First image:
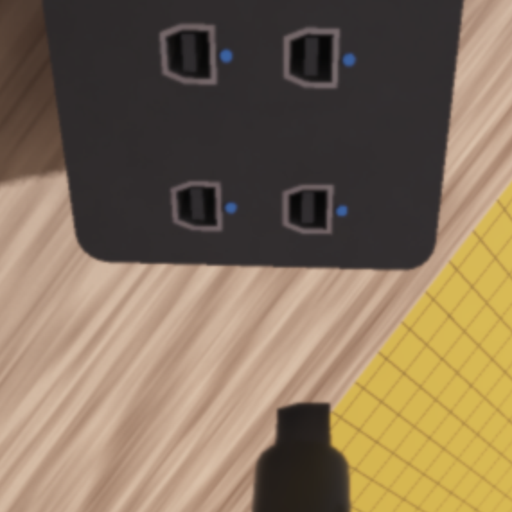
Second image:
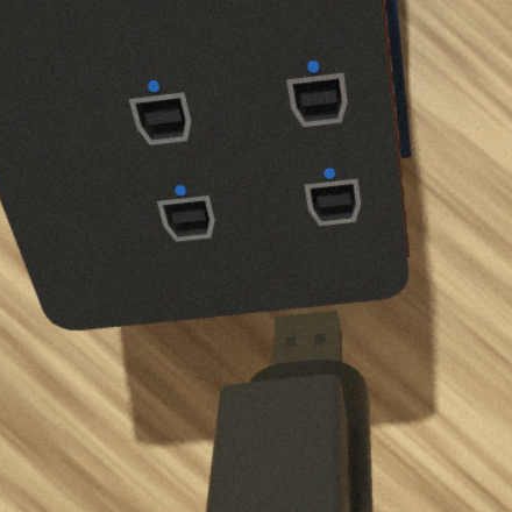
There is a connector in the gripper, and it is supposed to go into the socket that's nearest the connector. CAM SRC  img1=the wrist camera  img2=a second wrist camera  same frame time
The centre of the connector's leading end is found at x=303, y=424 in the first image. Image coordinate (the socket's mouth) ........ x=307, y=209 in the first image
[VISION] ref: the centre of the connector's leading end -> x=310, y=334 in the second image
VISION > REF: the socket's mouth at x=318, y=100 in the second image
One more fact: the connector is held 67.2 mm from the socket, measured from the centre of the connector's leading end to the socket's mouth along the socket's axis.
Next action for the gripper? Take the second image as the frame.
It's lined up and straight, so push it straight in.
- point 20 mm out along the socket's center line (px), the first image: x=306, y=259
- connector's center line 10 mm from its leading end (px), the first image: x=302, y=471
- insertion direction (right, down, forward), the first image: [0.00, -0.63, 0.78]
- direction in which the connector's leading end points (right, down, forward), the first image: [0.00, -0.62, 0.78]
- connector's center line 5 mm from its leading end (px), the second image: x=309, y=359
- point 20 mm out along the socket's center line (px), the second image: x=316, y=155
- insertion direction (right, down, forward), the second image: [0.01, -0.63, 0.77]
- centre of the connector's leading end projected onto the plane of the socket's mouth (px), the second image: x=318, y=100
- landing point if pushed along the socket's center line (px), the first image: x=308, y=209
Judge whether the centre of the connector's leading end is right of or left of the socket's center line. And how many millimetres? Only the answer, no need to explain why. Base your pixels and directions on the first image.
0.1 mm right
